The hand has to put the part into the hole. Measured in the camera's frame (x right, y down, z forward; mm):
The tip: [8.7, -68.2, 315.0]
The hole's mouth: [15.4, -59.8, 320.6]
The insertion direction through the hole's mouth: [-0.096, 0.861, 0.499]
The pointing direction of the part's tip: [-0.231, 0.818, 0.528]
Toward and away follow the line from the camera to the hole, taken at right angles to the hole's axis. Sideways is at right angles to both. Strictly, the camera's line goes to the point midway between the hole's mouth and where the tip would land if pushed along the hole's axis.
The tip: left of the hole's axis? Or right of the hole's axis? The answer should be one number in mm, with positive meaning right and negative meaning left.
-7.6

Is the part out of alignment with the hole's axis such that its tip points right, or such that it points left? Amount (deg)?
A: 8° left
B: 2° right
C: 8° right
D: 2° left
A

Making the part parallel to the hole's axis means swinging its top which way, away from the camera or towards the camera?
Away

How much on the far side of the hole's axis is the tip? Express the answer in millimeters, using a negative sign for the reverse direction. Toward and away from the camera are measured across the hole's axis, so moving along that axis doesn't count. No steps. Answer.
-1.2
